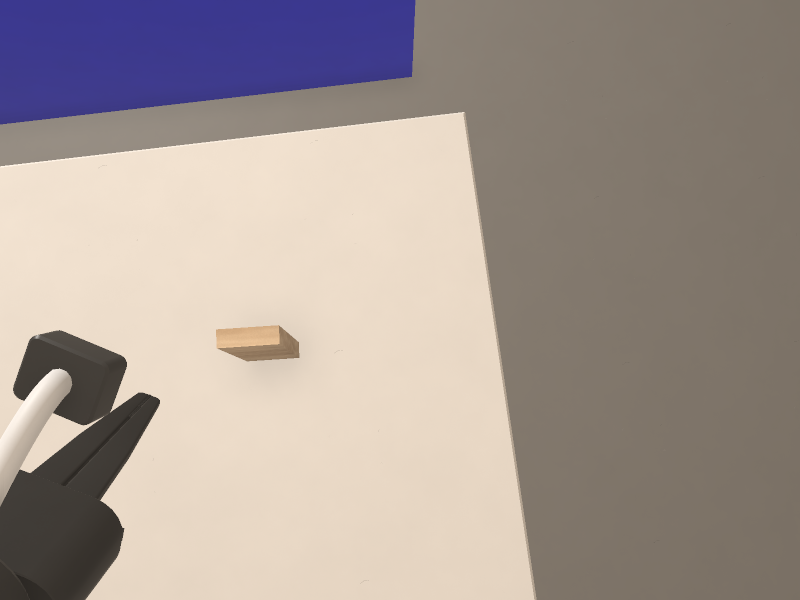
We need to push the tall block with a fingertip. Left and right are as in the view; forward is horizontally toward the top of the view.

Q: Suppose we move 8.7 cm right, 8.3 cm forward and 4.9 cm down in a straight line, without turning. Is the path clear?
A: No.
